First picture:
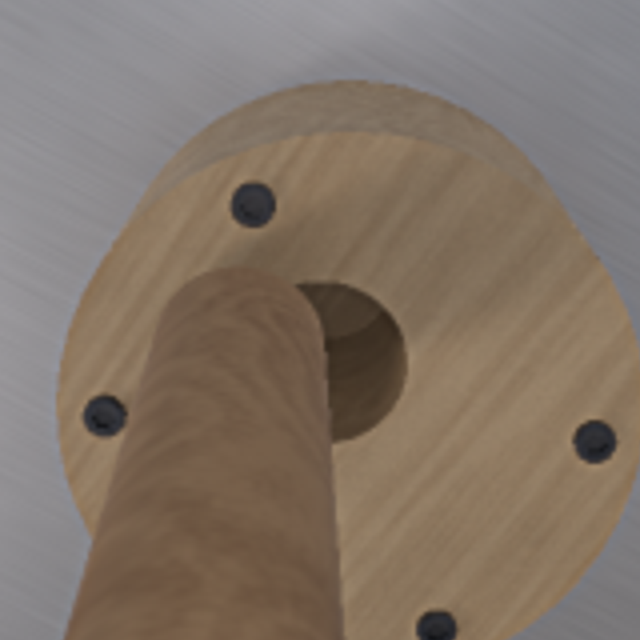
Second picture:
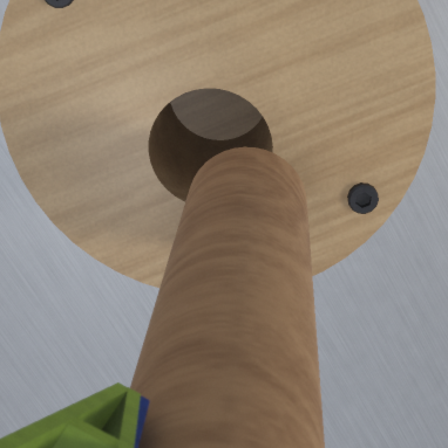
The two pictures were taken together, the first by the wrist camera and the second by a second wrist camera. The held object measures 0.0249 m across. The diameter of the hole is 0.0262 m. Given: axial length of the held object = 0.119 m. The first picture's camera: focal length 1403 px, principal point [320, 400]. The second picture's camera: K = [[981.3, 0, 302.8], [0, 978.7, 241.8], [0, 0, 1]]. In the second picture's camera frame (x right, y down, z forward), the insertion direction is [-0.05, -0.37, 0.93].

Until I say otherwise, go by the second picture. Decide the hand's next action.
Shift the held object 9 mm left and 9 mm towards the camera. Then slide it straight in.
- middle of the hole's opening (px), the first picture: [321, 364]
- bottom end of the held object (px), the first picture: [239, 348]
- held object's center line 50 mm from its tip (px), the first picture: [224, 489]
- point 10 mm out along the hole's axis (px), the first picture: [320, 386]
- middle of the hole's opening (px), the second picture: [210, 149]
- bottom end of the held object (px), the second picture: [247, 204]
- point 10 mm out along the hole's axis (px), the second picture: [208, 163]
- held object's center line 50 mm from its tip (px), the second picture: [236, 301]
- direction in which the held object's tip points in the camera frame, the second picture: [-0.02, -0.35, 0.94]
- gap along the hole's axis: 6 mm
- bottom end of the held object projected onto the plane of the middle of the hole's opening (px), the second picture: [247, 194]
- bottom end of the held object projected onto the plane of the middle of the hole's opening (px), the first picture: [242, 335]
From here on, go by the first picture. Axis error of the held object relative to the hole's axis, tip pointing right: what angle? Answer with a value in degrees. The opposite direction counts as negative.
-2
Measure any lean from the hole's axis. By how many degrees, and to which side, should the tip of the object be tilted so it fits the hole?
2° to the right
